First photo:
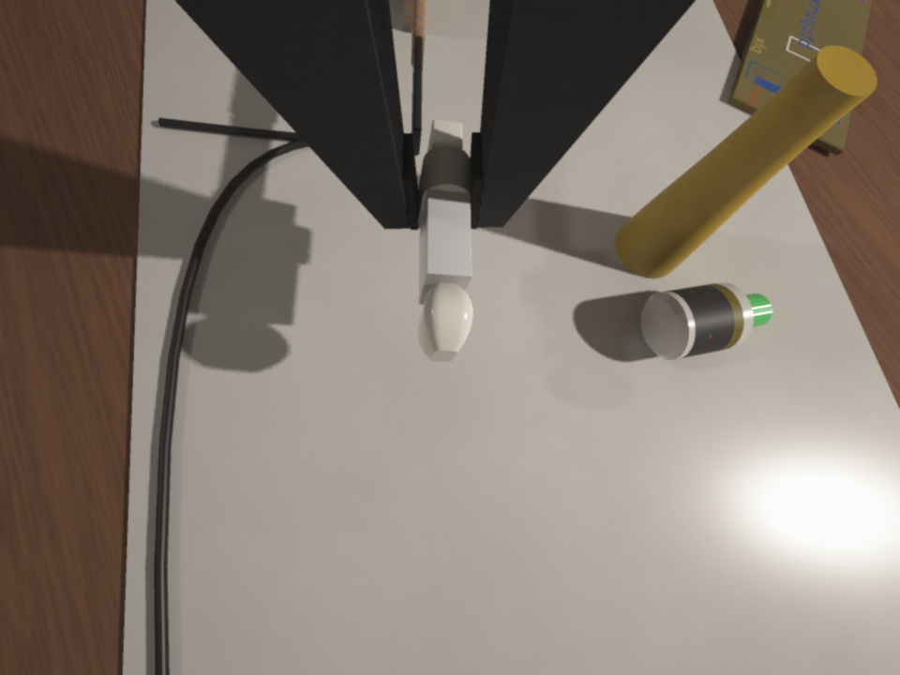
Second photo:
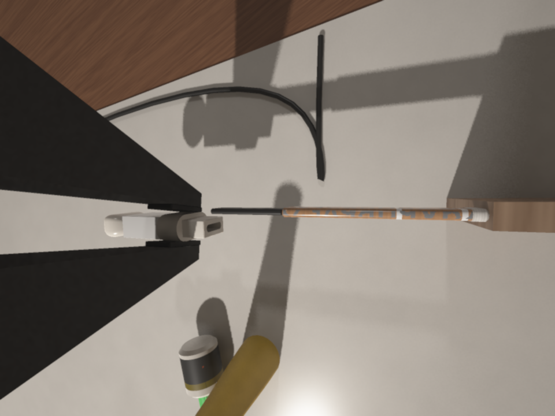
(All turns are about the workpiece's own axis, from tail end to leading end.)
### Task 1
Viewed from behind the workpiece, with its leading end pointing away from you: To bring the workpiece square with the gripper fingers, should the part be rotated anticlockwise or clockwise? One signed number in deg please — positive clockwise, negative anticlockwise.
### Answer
-9

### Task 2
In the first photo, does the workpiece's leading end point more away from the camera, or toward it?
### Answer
Away

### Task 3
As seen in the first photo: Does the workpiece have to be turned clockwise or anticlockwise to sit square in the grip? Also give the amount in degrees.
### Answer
Anticlockwise, 9 deg

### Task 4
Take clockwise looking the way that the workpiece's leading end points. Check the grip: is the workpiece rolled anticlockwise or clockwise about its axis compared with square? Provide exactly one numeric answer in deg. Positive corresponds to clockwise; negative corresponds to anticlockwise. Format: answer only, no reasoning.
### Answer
9

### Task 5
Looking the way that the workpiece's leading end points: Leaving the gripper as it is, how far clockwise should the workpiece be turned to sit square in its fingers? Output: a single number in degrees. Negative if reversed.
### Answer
-9

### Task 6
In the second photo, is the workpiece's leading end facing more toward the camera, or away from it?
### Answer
Toward
